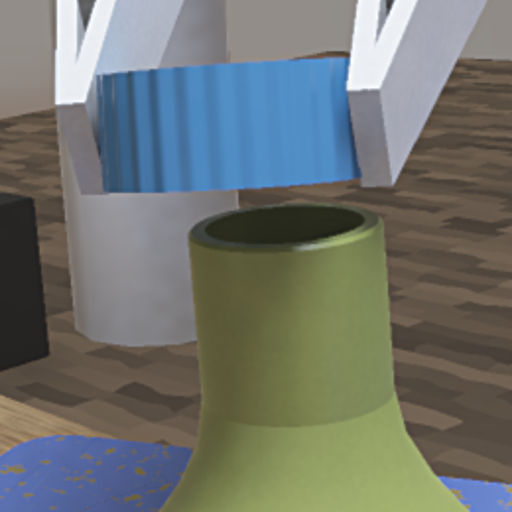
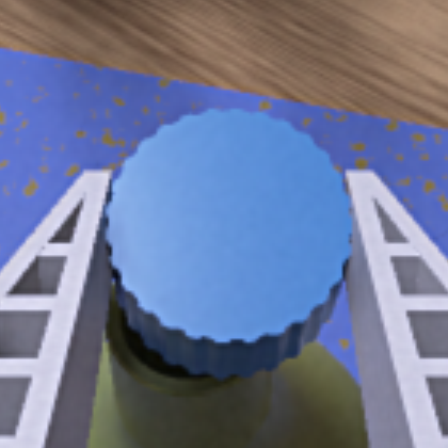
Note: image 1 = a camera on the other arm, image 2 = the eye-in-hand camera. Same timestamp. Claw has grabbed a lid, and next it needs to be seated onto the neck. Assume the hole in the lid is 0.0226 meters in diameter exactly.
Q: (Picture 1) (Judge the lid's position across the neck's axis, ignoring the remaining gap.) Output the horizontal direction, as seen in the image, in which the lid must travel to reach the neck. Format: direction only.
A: right

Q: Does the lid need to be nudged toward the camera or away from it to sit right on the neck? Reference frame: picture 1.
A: Away from it

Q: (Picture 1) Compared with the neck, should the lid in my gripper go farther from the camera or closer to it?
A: It should go farther from the camera.

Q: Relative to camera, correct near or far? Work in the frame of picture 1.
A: Far

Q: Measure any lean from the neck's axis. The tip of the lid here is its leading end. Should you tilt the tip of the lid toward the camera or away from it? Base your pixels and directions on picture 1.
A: away

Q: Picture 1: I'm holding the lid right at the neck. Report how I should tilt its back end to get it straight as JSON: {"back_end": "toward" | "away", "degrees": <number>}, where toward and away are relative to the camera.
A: {"back_end": "toward", "degrees": 10}

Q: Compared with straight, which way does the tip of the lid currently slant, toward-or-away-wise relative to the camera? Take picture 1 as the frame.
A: Toward the camera
